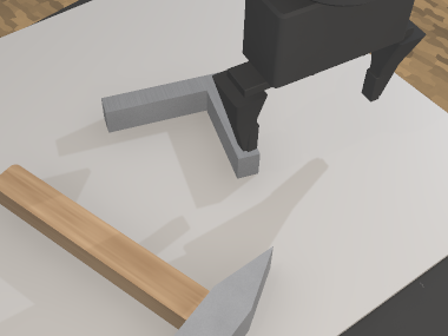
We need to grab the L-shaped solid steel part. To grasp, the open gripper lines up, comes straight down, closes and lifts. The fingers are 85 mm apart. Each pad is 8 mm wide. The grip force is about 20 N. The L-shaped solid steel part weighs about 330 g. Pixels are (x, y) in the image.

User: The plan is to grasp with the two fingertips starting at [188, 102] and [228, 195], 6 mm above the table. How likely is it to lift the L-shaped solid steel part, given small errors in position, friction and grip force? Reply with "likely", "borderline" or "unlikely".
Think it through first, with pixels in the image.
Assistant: Way in: a finger hits the L-shaped solid steel part at [193, 86].
Answer: unlikely
